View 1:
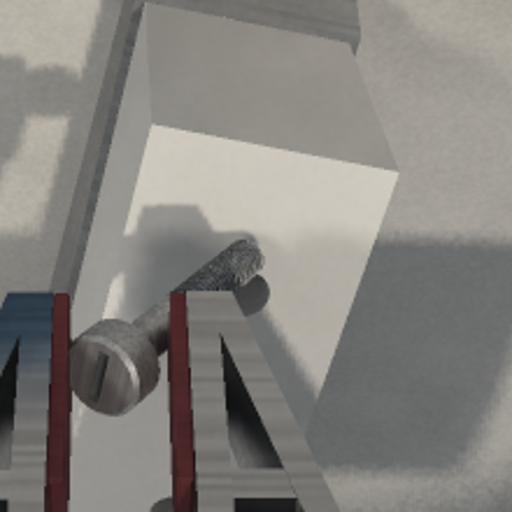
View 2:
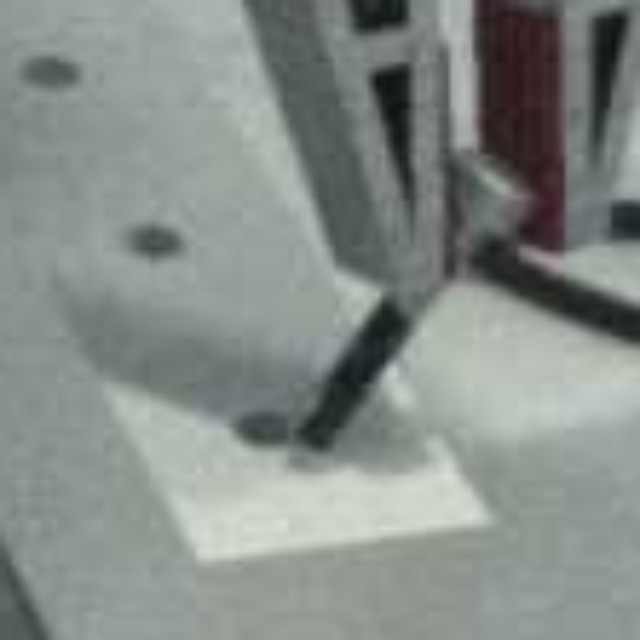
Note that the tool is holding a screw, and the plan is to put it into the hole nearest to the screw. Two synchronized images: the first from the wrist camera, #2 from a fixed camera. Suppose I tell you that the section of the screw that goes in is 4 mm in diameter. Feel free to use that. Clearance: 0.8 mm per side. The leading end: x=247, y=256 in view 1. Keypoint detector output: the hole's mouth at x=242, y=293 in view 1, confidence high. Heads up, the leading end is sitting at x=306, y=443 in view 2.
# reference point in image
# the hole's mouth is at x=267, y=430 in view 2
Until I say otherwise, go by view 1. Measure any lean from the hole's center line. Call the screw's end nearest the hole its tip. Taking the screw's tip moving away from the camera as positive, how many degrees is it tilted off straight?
11.2°
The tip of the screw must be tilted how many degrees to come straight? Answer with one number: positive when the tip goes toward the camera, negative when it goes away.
+11.2°
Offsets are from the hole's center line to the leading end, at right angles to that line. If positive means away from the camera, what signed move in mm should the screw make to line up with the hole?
+5.7 mm
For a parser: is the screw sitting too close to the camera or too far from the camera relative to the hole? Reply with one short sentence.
It is too close to the camera.
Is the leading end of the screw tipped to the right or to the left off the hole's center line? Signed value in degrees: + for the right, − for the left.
30.8
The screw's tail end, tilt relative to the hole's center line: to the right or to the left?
left
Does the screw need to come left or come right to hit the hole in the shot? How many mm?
Left, 1.0 mm
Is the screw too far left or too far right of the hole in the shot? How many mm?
Right, 1.0 mm
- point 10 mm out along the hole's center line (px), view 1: x=251, y=350
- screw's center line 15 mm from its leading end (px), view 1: x=170, y=319
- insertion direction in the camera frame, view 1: [0.01, -0.50, 0.87]
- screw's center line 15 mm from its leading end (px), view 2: x=411, y=294
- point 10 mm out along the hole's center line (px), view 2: x=276, y=326
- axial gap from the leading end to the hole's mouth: 2.2 mm
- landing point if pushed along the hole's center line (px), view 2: x=304, y=465
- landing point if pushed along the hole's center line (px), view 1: x=245, y=245
